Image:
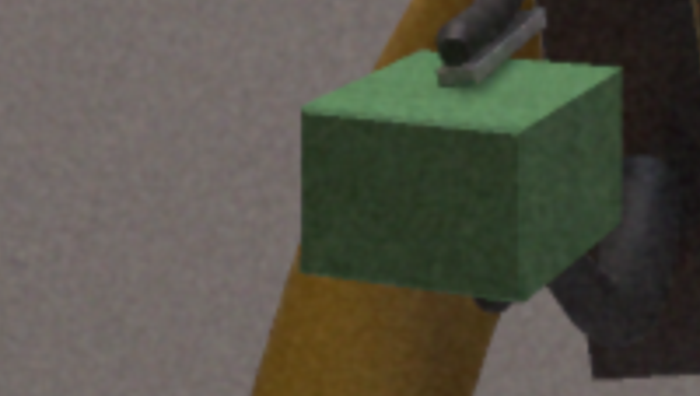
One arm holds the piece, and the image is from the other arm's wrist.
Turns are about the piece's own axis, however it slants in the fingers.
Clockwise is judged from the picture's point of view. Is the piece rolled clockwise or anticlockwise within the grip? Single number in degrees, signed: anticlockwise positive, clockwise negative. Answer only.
-9

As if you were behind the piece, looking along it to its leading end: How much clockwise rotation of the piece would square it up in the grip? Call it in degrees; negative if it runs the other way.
+9
